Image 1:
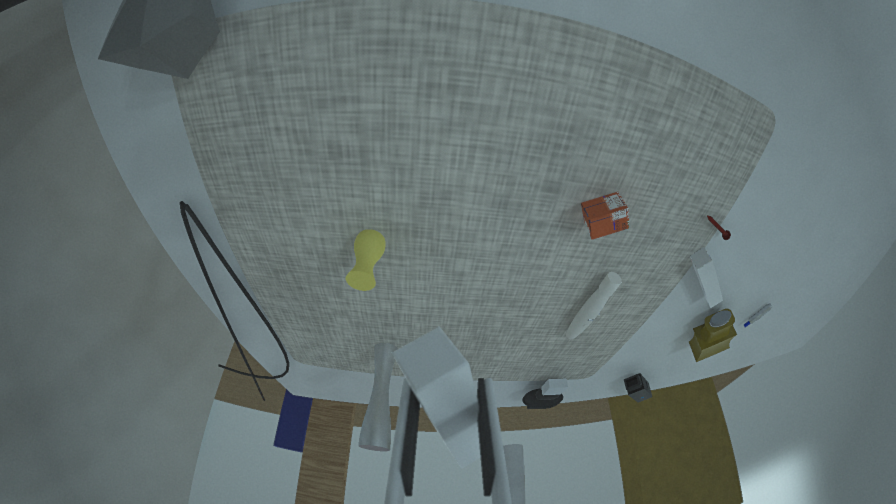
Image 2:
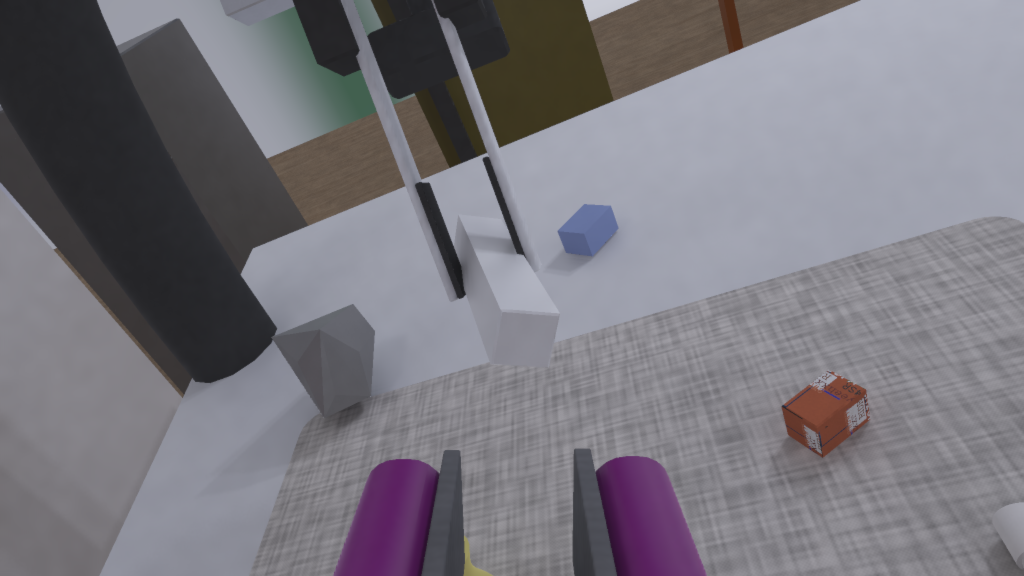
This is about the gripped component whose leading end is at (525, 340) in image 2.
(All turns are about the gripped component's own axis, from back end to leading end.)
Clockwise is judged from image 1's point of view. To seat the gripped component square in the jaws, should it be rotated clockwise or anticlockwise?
clockwise
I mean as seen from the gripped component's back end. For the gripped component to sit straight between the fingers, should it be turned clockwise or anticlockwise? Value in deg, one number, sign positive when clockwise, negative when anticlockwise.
31
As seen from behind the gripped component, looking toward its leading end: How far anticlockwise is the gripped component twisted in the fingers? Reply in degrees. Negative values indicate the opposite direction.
31
